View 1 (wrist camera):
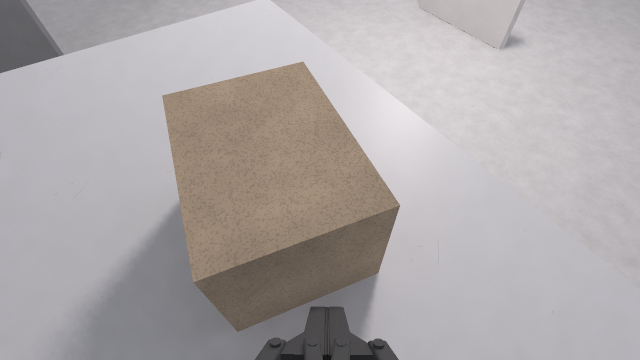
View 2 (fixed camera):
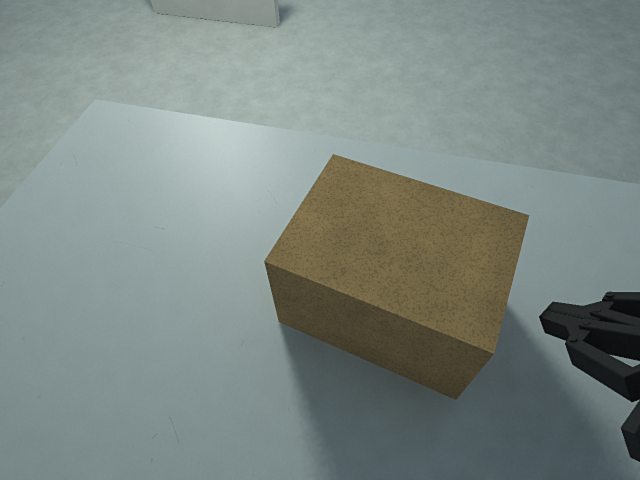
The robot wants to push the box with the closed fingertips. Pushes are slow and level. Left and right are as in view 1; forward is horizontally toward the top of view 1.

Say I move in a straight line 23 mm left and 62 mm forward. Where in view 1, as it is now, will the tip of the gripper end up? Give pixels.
[287, 213]

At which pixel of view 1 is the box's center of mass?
[272, 186]

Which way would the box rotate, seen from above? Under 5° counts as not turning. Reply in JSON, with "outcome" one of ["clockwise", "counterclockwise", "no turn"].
{"outcome": "no turn"}
